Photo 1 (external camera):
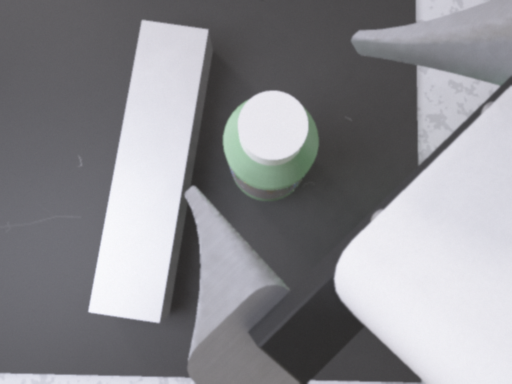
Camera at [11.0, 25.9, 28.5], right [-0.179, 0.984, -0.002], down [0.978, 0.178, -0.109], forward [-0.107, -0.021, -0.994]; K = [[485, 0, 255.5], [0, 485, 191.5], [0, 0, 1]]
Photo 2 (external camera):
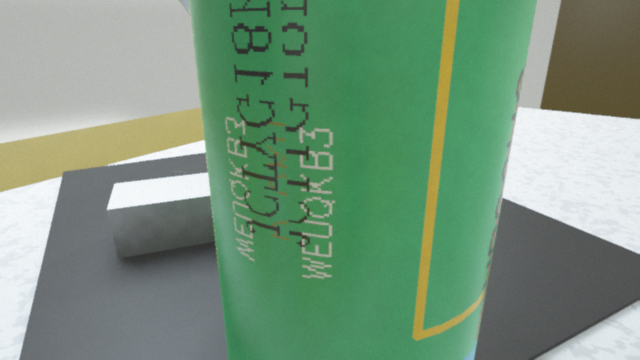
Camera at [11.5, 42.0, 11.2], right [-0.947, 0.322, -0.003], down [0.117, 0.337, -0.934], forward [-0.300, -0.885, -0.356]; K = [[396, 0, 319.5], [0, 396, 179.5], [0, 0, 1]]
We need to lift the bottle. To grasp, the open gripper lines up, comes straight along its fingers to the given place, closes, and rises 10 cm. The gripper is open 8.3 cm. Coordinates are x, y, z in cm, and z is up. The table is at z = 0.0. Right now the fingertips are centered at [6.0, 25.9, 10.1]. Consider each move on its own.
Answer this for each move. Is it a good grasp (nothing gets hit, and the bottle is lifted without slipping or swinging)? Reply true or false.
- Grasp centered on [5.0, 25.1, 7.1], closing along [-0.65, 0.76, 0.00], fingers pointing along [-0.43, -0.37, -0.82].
true
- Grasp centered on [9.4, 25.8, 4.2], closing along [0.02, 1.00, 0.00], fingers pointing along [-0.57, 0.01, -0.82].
false
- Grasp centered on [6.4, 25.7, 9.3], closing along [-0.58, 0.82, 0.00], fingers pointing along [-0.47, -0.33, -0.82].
true
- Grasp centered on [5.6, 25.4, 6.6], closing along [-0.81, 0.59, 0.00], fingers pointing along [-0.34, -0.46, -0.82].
true
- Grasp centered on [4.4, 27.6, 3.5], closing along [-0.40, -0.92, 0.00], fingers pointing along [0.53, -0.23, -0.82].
false
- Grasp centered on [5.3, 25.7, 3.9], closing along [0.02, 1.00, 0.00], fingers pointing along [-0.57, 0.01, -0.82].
true
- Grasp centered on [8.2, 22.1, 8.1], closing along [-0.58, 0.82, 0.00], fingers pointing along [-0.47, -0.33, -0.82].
false
